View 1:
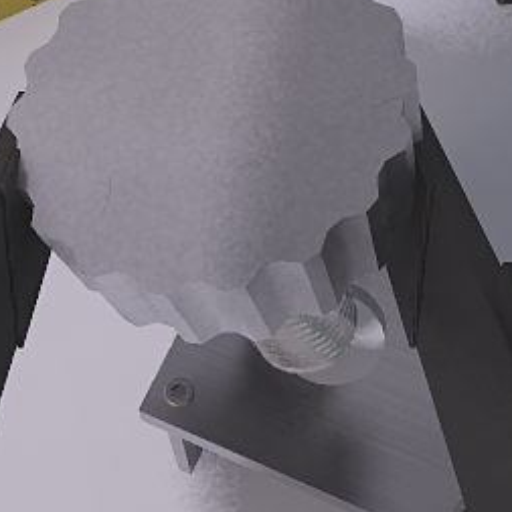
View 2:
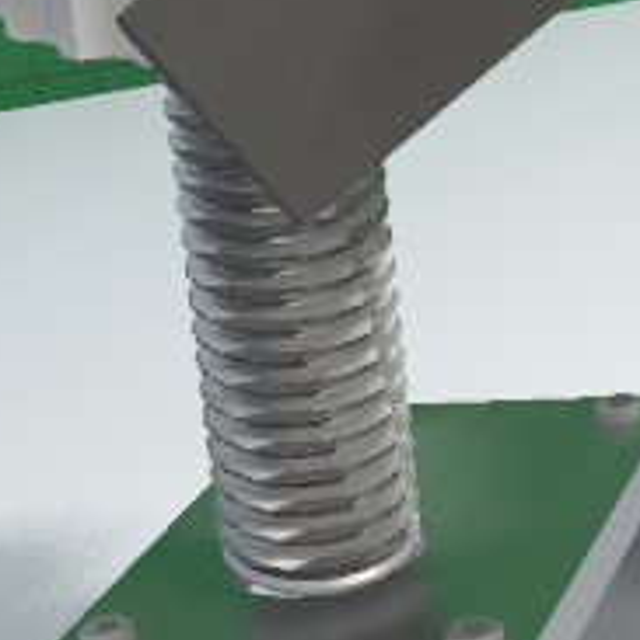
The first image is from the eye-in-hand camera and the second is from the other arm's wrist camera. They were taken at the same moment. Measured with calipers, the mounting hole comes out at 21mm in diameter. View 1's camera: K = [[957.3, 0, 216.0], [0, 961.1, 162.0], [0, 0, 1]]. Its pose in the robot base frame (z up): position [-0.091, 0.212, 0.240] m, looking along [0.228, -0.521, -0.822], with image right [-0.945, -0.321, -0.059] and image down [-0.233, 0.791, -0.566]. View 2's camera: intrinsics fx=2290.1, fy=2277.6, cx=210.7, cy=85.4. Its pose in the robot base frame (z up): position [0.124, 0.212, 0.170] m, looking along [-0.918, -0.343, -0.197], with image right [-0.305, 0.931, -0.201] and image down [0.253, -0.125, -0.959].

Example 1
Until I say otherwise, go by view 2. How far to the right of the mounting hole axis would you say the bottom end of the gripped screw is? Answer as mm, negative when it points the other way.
-0.5

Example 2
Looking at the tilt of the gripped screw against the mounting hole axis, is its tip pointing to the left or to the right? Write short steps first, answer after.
Tip at (320, 542)
30 mm back along its center line: (290, 268)
If it were straight, that would be at (260, 253)
The difference has a component of 25.7 px to the right
At about 10.65 px/mm, that's 25.7 / 10.65 = 2.4 mm
Its back end leans asin(2.4 / 30) = 5° that way, so its tip points to the left
Answer: Left

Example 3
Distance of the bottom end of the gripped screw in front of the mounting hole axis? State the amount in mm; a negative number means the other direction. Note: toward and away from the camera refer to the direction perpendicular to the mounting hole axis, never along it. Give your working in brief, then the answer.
View 2: tip at (320, 542), mounting hole at (326, 548)
View 1: tip at (303, 322), mounting hole at (329, 329)
Let g be the gap along the axis, d the offset away from view 2's camera, and s the offset to the right in view 2
s ≈ -0.5 mm
In view 2 it looks 0.7 mm out along the axis: 0.92 g + 0.39 d = 0.7
In view 1 it looks -4.8 mm across the axis (right is positive): 0.99 d + 0.17 s = -4.8
Solving: g = 2.8 mm, d = -4.8 mm
Answer: +4.8

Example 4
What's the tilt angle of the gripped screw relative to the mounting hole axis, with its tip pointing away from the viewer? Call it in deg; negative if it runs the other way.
+10
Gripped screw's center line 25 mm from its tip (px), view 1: (279, 268)
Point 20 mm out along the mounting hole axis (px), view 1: (334, 278)
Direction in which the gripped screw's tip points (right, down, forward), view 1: [0.23, 0.48, 0.85]
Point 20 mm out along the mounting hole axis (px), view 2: (288, 361)
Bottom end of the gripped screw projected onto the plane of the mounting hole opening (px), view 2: (326, 568)
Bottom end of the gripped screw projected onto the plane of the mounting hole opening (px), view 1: (303, 328)
